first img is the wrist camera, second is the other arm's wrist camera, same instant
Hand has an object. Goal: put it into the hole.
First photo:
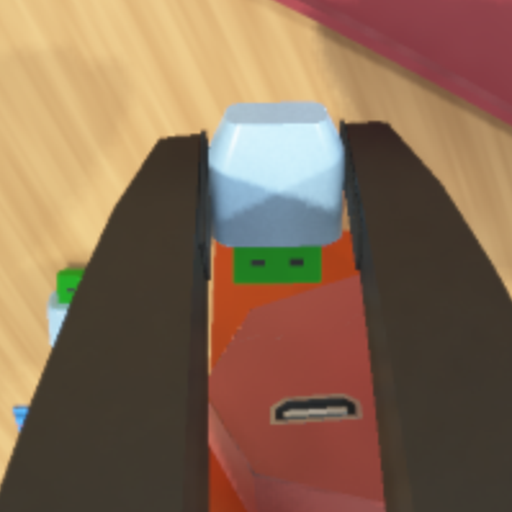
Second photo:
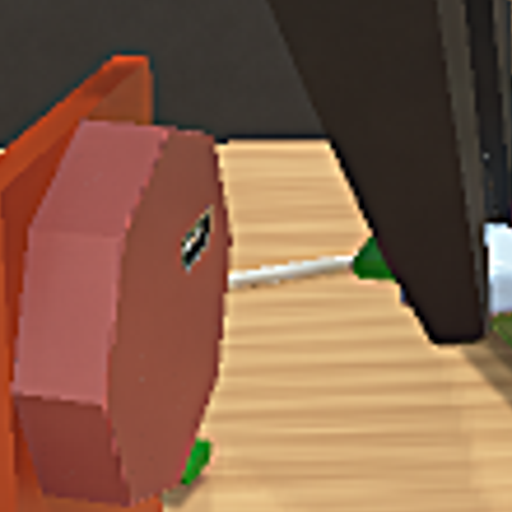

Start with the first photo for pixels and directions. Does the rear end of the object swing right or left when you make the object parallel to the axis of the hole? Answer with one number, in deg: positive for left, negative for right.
3

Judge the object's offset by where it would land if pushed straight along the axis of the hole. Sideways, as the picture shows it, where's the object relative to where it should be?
Too far left

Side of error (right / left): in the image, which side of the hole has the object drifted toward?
Left

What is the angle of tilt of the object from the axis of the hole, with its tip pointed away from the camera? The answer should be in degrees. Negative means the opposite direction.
0

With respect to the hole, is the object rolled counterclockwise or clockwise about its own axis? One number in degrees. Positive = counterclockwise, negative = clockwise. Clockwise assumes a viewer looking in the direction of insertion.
0

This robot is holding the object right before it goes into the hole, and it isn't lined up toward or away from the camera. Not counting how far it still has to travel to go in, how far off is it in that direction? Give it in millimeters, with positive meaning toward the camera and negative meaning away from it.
-2 mm

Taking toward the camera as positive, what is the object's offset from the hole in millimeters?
-2 mm
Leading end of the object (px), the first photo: x=276, y=276
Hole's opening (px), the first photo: x=315, y=408
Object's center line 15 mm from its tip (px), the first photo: x=276, y=196
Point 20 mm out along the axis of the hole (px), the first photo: x=311, y=320
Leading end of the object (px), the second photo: x=363, y=254
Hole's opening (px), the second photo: x=196, y=240
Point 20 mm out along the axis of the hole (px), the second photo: x=309, y=253
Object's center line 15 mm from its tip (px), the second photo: x=449, y=265
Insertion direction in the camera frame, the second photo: [-0.97, -0.08, 0.24]
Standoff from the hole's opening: 28 mm
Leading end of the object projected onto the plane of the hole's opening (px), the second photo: x=206, y=237
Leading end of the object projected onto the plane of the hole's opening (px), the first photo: x=285, y=404
